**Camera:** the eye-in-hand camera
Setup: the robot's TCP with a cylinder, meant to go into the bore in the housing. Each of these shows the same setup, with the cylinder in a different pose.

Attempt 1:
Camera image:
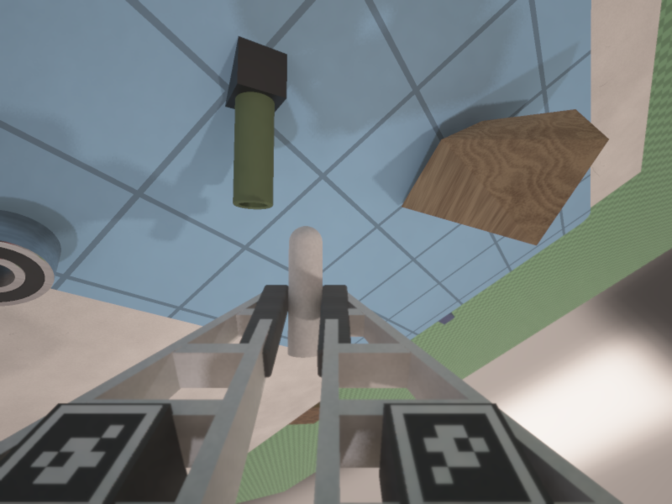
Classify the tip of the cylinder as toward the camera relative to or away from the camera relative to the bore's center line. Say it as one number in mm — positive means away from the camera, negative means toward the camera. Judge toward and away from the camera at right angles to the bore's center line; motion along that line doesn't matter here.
-25
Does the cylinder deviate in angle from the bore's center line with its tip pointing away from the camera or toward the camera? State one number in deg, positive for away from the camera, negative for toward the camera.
0
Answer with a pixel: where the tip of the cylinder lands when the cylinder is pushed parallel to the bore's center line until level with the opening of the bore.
(306, 190)
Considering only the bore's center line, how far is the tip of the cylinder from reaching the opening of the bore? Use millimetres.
11 mm

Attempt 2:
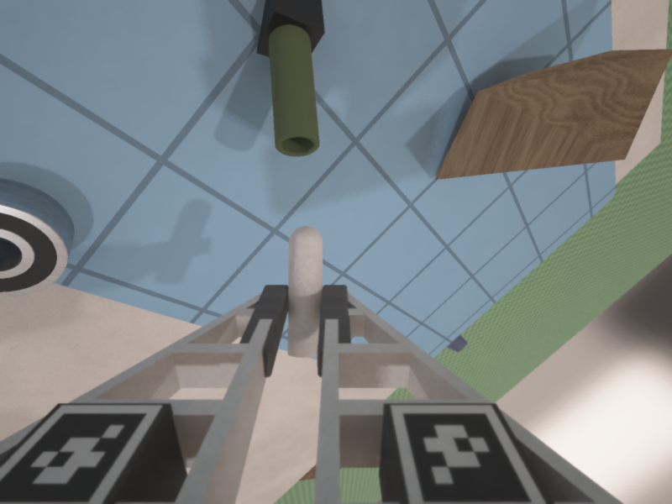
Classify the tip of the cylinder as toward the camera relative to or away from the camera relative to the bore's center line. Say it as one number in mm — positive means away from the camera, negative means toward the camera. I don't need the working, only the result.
-3
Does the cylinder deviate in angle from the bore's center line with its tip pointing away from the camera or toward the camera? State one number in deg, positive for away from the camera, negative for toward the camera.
-8
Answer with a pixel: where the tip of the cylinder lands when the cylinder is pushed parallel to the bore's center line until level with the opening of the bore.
(299, 141)
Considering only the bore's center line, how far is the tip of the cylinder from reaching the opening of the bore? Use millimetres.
27 mm

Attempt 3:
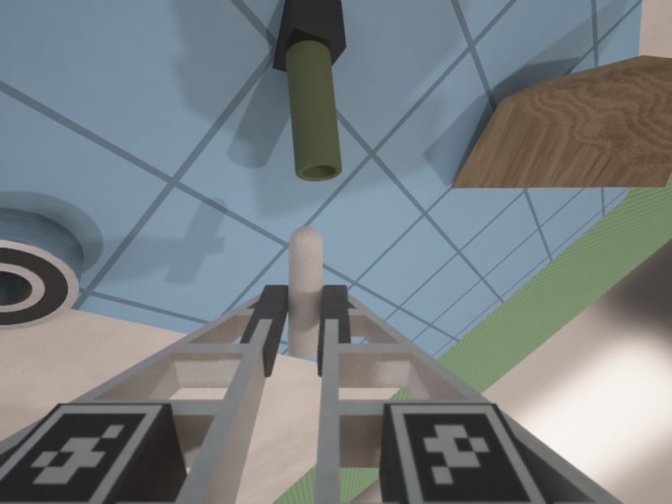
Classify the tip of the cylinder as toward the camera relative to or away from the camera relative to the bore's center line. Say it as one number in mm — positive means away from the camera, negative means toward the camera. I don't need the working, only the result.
0
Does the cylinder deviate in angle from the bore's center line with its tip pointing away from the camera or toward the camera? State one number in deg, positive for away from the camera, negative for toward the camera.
-5
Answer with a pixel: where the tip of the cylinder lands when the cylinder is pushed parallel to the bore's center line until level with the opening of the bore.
(301, 175)
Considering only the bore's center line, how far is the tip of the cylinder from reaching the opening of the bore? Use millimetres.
16 mm

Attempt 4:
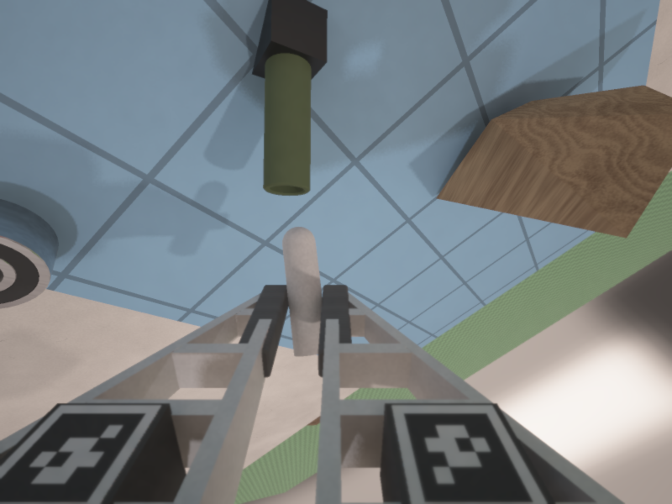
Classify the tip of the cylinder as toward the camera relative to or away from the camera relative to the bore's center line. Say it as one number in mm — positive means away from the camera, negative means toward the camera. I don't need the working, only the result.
-1
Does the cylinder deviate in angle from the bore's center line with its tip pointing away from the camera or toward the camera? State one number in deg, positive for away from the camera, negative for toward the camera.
6
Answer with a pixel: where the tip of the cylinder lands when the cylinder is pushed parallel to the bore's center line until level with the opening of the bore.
(297, 190)
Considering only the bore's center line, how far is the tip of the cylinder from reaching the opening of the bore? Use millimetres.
11 mm

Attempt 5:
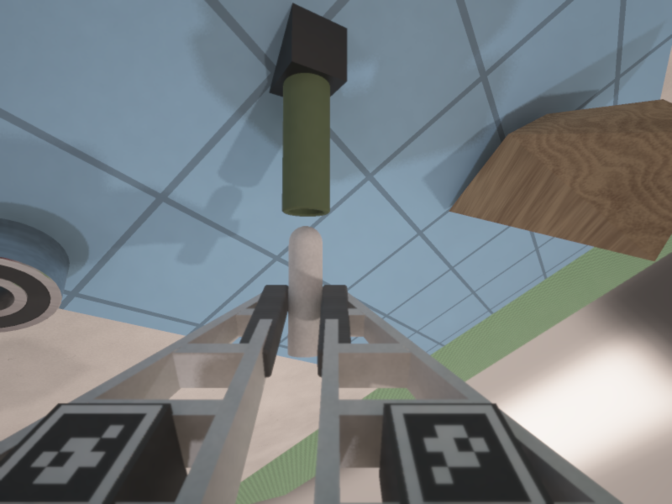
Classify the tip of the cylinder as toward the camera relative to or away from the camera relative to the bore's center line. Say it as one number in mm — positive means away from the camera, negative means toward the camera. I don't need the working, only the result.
0
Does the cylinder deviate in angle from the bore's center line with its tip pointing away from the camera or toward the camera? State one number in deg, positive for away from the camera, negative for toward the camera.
0
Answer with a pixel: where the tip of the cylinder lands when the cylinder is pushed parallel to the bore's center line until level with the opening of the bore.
(305, 212)
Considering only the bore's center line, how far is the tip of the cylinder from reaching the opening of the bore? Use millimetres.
4 mm

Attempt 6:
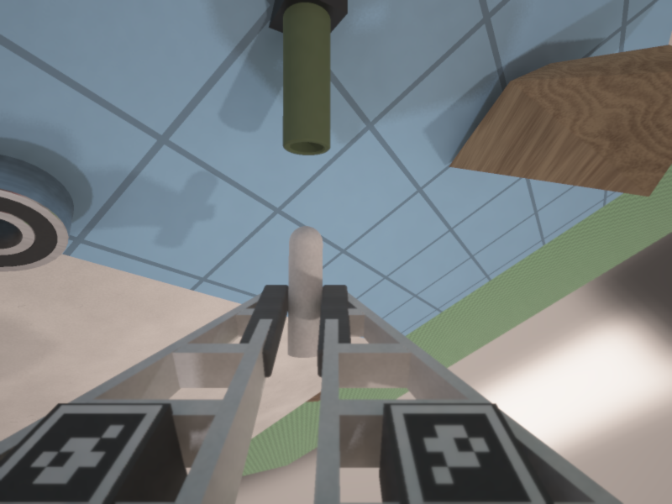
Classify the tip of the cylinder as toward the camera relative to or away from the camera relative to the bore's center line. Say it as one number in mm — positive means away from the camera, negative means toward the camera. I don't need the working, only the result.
-2
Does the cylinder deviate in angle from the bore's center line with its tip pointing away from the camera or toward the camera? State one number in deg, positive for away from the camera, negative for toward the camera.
2
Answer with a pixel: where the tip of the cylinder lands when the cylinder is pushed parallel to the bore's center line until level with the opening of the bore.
(306, 146)
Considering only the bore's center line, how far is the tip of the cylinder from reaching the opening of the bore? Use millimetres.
24 mm
